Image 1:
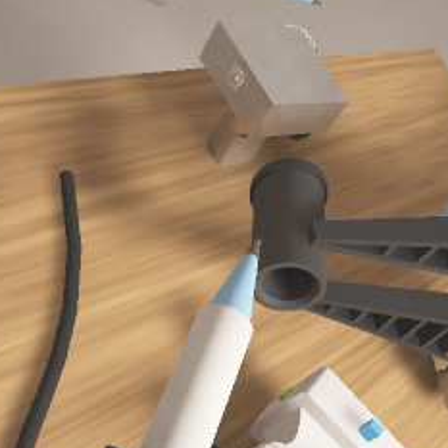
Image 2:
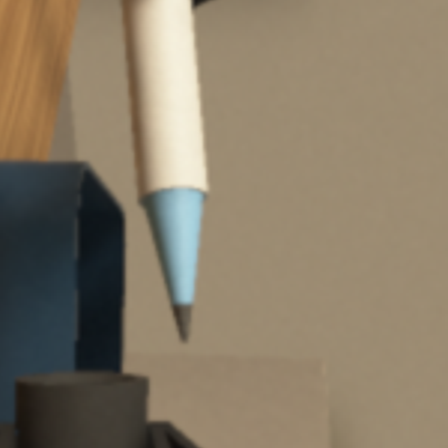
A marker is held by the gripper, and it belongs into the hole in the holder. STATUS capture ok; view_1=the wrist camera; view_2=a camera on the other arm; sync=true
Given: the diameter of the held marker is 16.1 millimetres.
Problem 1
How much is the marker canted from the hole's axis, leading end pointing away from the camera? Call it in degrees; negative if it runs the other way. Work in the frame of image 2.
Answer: -14
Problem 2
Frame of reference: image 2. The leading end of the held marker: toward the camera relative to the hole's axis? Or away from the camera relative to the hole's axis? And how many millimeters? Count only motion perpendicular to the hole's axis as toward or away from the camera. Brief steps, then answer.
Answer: Image 2: leading end at (184, 341), hole at (81, 378)
Image 1: leading end at (258, 239), hole at (287, 288)
Let g be the gap along the axis, d the offset away from image 2's camera, and s the offset to the right in image 2
s ≈ 22.1 mm
In image 2 it looks 8.3 mm out along the axis: 0.99 g + 0.1 d - 0.01 s = 8.3
In image 1 it looks -9.1 mm across the axis (right is positive): -0.86 d + 0.51 s = -9.1
Solving: g = 6.2 mm, d = 23.7 mm
Final answer: Away, 23.7 mm
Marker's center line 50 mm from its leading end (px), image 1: (205, 373)
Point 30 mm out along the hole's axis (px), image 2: (80, 225)
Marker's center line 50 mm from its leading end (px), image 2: (166, 127)
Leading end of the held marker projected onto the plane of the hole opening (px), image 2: (184, 367)
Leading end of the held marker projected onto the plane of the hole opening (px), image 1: (258, 224)
